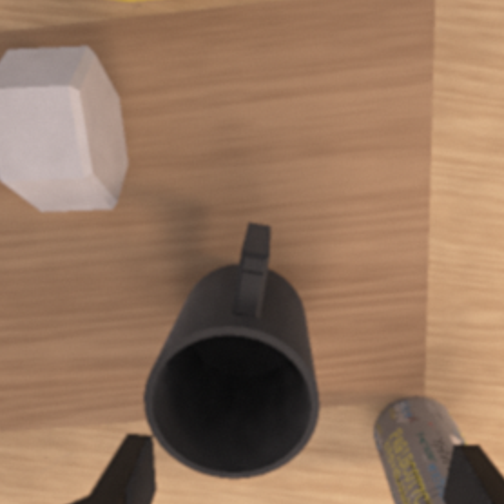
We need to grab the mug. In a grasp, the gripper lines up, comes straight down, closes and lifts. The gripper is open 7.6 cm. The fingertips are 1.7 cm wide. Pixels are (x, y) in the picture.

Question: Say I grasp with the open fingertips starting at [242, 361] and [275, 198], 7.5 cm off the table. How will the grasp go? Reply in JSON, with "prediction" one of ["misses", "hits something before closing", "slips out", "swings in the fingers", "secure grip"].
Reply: {"prediction": "secure grip"}
